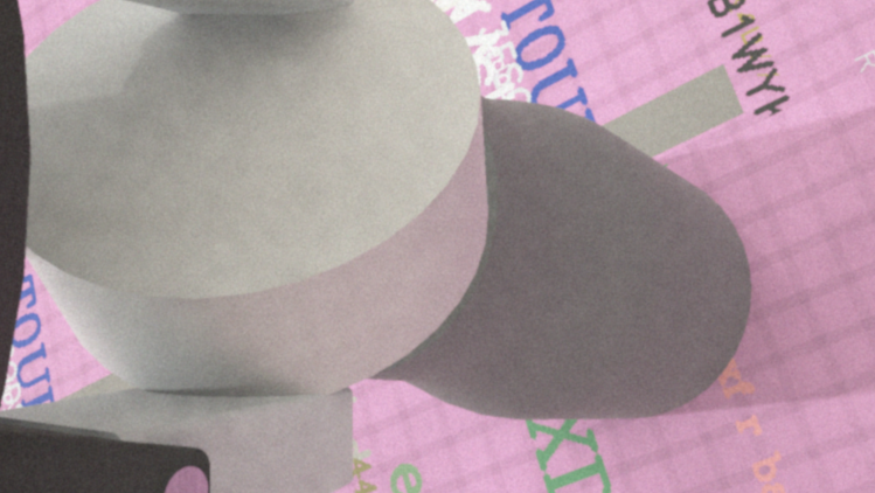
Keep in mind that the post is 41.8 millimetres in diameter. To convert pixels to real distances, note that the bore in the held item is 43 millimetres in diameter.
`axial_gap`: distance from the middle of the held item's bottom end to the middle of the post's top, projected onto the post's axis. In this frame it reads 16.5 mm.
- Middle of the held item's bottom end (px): (276, 224)
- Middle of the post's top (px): (349, 211)
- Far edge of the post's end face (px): (234, 181)
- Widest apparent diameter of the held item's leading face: 437 px
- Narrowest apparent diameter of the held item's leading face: 320 px
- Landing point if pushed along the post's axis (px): (362, 245)
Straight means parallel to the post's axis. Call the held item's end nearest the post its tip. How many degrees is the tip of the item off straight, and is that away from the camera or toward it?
16°, away from the camera
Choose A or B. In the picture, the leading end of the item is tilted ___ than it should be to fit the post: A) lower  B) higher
A
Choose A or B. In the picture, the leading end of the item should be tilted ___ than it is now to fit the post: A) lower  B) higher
B
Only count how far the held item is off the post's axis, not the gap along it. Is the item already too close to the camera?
Yes
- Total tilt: 38 degrees
